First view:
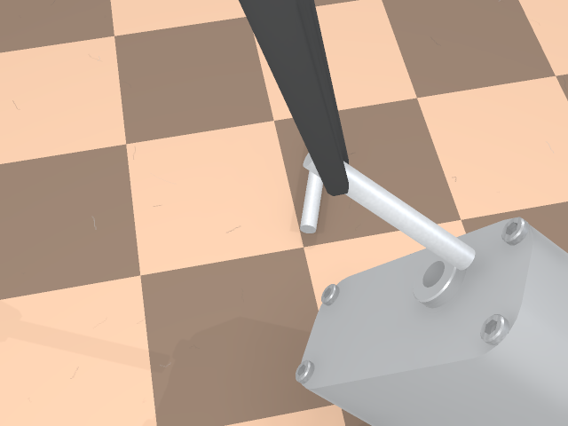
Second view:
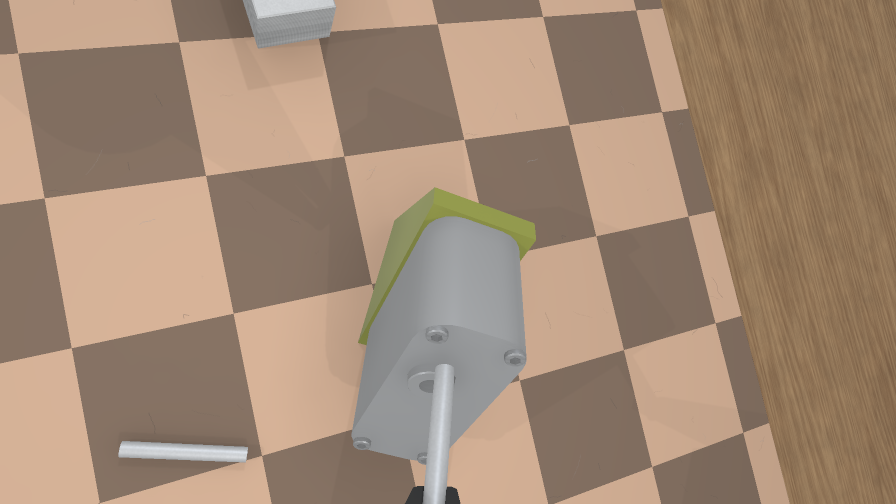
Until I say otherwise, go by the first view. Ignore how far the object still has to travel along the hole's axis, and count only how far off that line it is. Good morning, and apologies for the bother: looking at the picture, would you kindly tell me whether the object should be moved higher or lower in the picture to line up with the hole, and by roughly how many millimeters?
Lower, by 7 mm
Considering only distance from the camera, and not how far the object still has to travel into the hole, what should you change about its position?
Move it farther from the camera
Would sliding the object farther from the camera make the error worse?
No
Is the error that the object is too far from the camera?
No
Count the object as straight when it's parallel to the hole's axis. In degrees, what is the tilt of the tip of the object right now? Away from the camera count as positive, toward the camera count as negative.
-2°
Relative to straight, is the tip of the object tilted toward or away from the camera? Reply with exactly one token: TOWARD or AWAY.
TOWARD
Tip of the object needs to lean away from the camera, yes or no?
Yes
